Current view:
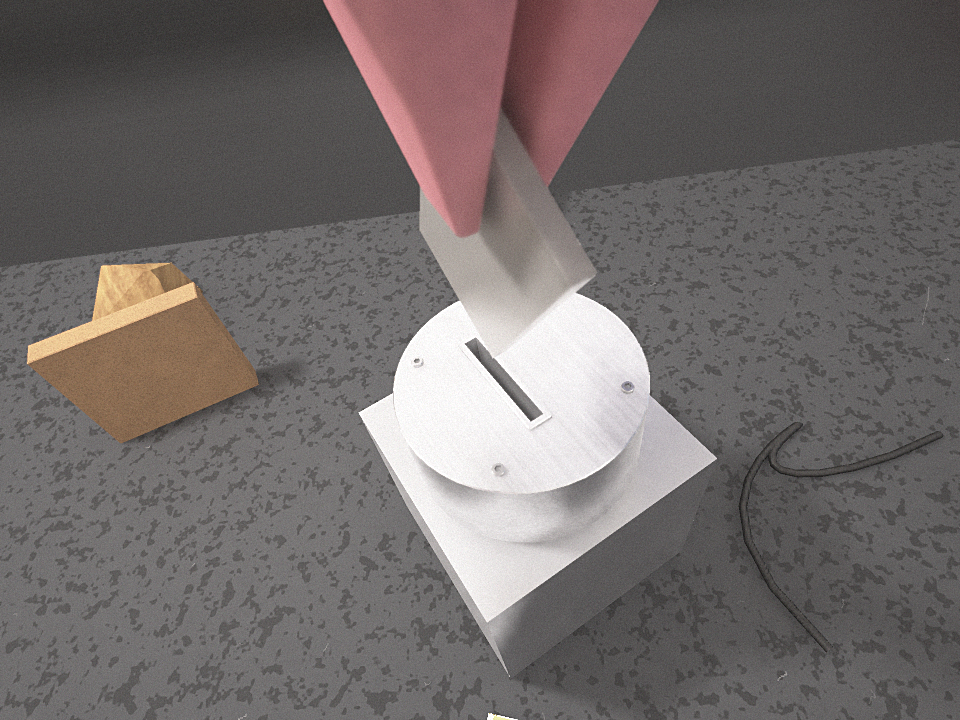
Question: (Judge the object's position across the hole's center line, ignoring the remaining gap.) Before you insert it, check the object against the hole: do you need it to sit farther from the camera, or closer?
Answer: Farther
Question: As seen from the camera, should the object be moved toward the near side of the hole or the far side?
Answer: far
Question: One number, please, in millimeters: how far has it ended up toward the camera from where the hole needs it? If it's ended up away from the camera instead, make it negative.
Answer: +5 mm
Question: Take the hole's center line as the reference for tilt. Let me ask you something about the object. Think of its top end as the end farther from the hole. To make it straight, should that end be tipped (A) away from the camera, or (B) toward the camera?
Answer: A
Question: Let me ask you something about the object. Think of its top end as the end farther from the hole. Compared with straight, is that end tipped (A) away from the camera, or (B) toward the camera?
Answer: B
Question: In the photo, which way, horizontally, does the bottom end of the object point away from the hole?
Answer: Left
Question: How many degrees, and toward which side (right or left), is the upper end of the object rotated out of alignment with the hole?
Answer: 7.9° to the right
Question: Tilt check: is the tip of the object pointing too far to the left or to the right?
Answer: left
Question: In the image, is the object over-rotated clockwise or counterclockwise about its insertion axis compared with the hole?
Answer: clockwise
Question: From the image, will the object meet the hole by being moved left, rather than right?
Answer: No
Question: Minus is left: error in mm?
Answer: -7 mm
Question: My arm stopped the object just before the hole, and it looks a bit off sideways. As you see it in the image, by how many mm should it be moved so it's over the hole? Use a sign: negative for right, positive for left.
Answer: -7 mm
